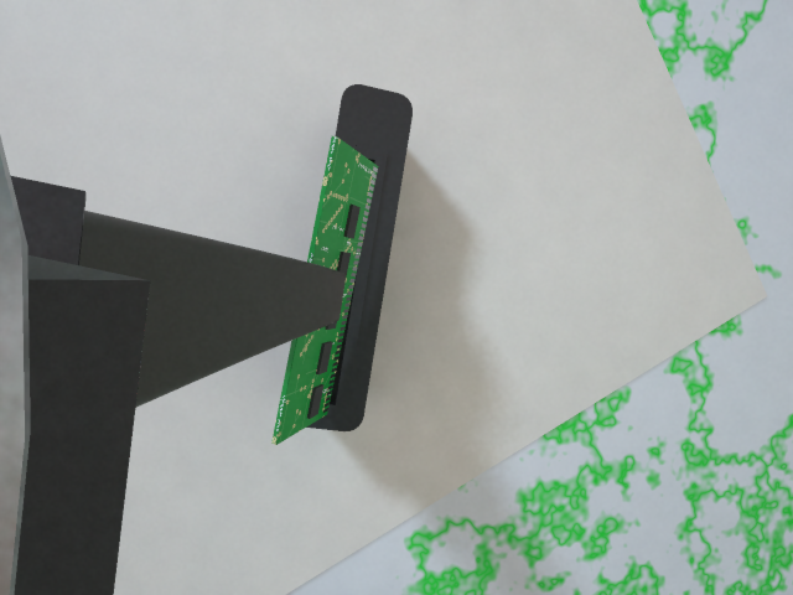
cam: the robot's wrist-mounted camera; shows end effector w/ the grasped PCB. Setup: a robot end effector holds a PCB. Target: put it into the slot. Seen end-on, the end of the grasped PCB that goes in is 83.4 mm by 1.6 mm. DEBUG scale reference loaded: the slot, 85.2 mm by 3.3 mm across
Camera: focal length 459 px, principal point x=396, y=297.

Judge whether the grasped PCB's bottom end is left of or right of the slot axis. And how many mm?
0.5 mm left
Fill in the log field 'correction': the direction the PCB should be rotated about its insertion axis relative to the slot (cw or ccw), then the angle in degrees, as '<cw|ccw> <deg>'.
ccw 3.4
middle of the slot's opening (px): x=350, y=282
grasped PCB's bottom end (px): x=350, y=293
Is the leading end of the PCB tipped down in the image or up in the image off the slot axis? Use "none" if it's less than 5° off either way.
none
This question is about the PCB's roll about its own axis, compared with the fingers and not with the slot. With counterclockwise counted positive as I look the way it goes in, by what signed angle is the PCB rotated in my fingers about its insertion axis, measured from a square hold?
-3.2°
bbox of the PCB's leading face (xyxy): [324, 171, 377, 408]
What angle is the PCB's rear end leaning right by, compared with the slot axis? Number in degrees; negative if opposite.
-26.5
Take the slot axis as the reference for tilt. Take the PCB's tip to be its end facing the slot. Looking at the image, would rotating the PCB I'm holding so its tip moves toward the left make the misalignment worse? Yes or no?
No
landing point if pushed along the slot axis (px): x=349, y=292
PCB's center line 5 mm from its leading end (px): x=343, y=293
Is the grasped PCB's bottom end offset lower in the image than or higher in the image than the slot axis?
lower
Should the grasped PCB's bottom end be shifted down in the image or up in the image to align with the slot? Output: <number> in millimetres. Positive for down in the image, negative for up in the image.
-3.7
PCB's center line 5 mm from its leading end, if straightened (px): x=351, y=293
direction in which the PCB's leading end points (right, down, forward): [0.30, -0.03, 0.95]
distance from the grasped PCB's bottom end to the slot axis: 3.7 mm
